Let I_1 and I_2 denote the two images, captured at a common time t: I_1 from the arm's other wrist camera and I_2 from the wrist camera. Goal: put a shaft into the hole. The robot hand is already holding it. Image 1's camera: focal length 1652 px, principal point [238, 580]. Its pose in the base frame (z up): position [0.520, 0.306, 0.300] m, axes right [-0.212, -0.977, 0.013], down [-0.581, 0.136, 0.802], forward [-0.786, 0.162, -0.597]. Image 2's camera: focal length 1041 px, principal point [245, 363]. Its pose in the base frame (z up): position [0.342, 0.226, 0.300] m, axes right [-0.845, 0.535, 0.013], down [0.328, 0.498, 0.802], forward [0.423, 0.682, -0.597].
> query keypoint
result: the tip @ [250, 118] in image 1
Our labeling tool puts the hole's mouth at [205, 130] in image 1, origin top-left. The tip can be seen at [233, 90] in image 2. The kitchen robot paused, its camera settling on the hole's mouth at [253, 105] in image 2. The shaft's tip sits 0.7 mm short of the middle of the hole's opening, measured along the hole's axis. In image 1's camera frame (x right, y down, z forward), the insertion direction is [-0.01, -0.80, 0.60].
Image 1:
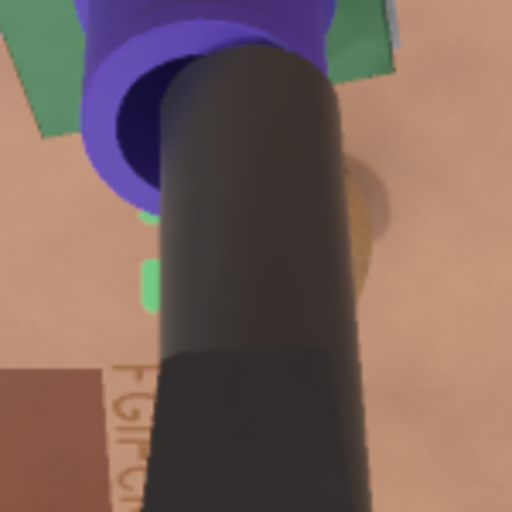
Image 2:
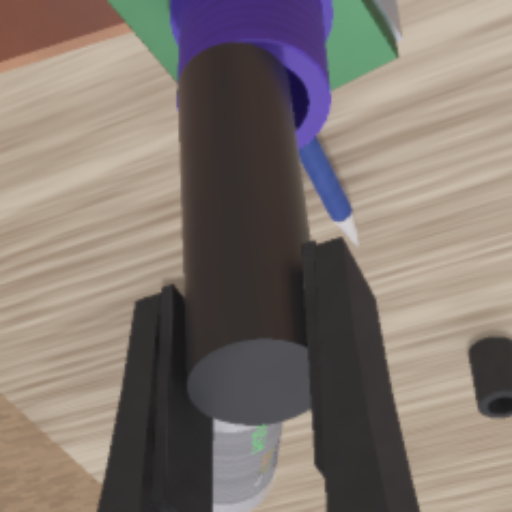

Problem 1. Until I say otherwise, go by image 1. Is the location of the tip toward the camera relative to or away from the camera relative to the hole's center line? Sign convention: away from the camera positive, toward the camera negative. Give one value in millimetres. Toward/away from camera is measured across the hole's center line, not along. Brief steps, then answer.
Image 1: tip at [250, 118], hole at [205, 130]
Image 2: tip at [233, 90], hole at [253, 105]
Let g be the gap along the axis, d the offset away from image 1's camera, and s the offset to the right in image 1
s ≈ 5.0 mm
In image 1 it looks -1.3 mm out along the axis: 0.62 g + 0.79 d - 0.02 s = -1.3
In image 2 it looks -2.7 mm out along the axis: 0.64 g - 0.25 d - 0.73 s = -2.7
Solving: g = 0.7 mm, d = -2.1 mm
Answer: -2.1
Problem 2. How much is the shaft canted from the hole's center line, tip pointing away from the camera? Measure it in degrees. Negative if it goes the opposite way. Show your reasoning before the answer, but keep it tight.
If it were straight, the shaft would be seen about 38° from end-on
It's seen about 41° from end-on
Its tail end leans 41 - 38 = 3° away from the camera, so its tip points toward the camera
Answer: -3
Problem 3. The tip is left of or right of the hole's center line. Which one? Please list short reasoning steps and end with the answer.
Tip at [250, 118], hole at [205, 130]
Gap along the axis ≈ 0.7 mm
Pushed straight in, it lands at [250, 114]
Its miss has a component of 44.8 px right
Scale that way ≈ 9.0 px/mm
Offset = 44.8 / 9.0 = 5.0 mm
Answer: right
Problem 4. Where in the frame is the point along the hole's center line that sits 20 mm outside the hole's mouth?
[205, 253]
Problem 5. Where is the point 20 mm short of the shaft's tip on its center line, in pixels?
[255, 249]
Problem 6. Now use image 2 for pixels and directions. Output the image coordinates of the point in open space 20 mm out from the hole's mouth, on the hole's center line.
[256, 182]
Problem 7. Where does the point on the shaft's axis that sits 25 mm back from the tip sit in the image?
[241, 185]
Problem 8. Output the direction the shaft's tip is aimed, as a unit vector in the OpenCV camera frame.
[-0.06, -0.79, 0.62]
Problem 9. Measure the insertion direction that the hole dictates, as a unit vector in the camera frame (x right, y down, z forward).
[-0.01, -0.80, 0.60]
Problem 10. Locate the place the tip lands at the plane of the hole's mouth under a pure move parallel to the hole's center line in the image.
[233, 87]
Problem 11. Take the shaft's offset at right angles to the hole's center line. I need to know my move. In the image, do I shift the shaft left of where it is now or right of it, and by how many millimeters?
Right of it, 3.6 mm
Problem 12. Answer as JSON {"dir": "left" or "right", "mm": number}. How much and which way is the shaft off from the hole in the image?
{"dir": "left", "mm": 3.6}
